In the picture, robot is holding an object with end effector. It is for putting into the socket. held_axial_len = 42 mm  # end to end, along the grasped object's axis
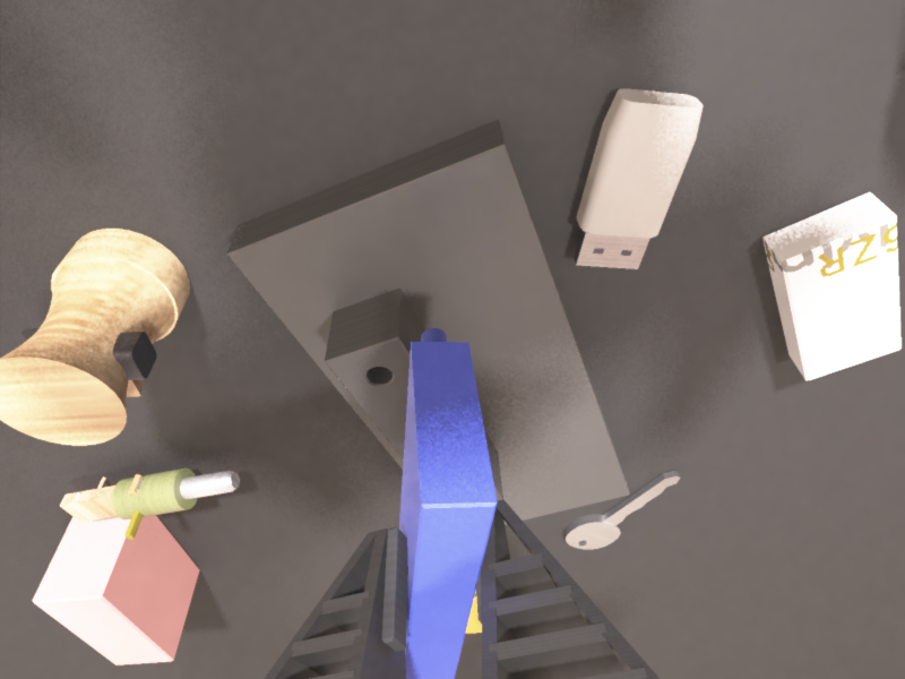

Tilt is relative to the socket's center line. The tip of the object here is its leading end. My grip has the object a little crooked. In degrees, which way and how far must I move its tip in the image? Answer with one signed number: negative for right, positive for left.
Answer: -3°
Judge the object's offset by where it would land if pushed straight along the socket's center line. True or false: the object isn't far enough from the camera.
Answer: True
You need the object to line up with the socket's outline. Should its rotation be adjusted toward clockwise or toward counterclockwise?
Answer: It should be adjusted toward counterclockwise.
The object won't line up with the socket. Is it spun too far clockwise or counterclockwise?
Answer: It's spun 28° too far clockwise.
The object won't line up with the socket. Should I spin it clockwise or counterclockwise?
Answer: Spin it 28° counterclockwise.
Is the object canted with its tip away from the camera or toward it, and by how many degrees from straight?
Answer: Tip away from the camera, 3°
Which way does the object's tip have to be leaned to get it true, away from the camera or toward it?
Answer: Toward
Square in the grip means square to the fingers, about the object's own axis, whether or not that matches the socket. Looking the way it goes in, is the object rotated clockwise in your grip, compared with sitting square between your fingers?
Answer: Yes
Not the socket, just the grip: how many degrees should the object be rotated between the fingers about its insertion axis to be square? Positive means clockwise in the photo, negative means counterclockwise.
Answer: -27°
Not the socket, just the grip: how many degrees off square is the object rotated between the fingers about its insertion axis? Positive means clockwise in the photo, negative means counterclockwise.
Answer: 27°
